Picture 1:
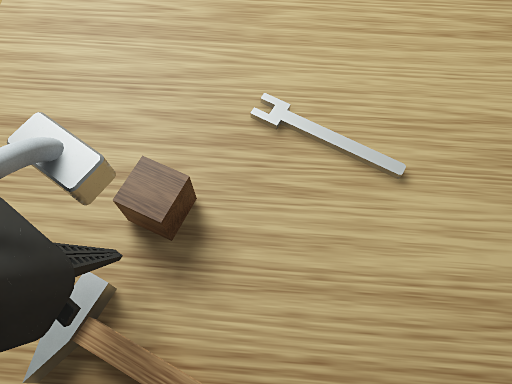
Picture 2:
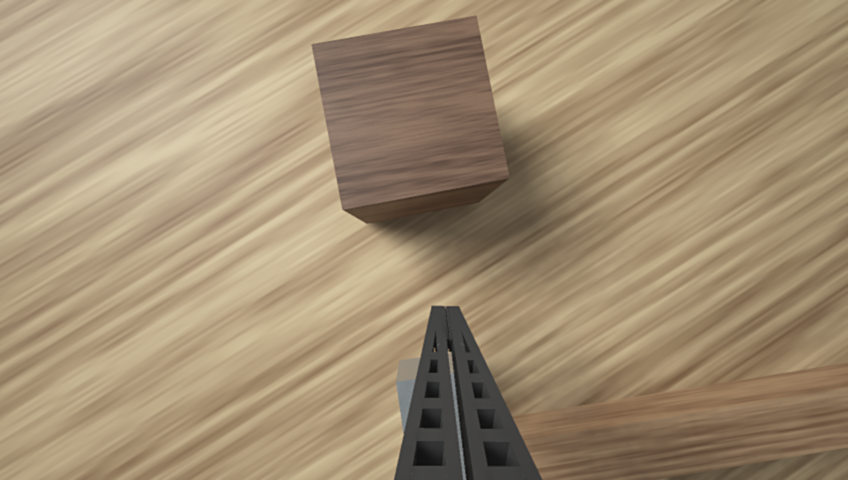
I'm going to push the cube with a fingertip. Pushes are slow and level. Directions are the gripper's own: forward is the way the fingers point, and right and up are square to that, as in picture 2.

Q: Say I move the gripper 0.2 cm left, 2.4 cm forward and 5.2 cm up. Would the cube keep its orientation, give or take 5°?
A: No

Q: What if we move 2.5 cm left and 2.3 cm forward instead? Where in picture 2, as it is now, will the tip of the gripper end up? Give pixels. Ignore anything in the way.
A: [378, 277]

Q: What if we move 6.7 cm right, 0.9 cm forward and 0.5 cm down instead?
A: [623, 311]

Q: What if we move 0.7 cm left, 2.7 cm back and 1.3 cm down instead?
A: [425, 407]

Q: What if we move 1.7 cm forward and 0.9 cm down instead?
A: [440, 306]

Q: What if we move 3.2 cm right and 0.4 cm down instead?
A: [536, 322]

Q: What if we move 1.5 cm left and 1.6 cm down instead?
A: [398, 348]
